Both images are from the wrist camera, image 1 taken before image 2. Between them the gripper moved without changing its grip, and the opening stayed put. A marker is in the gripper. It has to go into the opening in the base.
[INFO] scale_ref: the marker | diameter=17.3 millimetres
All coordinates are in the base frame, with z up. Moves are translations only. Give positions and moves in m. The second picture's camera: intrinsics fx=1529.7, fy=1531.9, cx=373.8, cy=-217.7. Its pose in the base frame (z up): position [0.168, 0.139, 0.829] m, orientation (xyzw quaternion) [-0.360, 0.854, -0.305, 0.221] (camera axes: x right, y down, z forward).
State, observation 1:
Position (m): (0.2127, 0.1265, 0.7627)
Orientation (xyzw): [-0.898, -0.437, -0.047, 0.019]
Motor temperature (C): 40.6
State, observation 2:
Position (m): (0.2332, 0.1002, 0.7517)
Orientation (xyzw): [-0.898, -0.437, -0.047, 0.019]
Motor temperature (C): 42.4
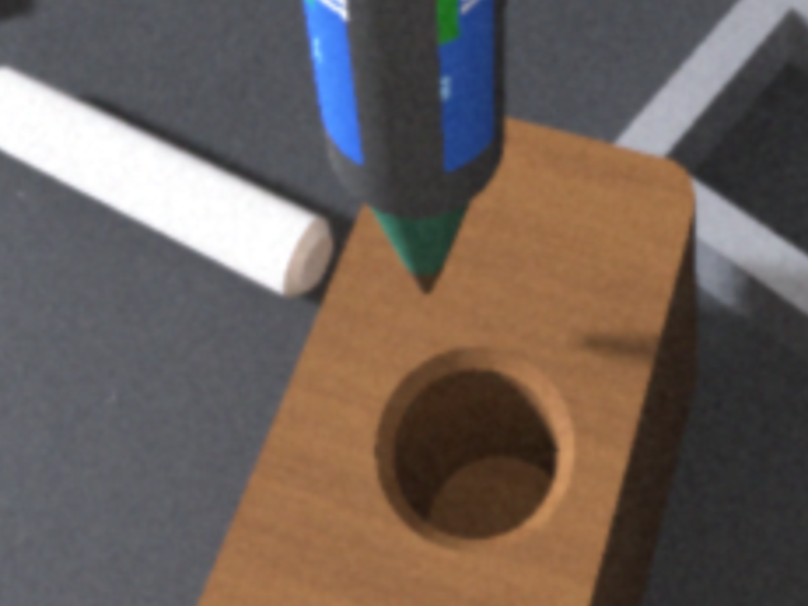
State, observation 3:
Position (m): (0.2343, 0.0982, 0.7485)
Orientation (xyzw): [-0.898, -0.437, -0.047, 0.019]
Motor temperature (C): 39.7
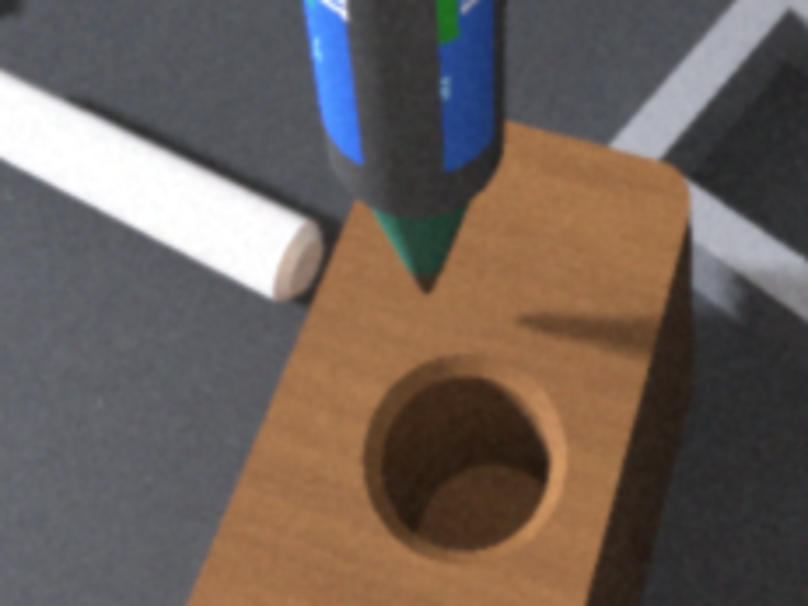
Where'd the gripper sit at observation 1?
(0.2127, 0.1265, 0.7627)

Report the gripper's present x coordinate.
0.2343 m

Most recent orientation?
[-0.898, -0.437, -0.047, 0.019]
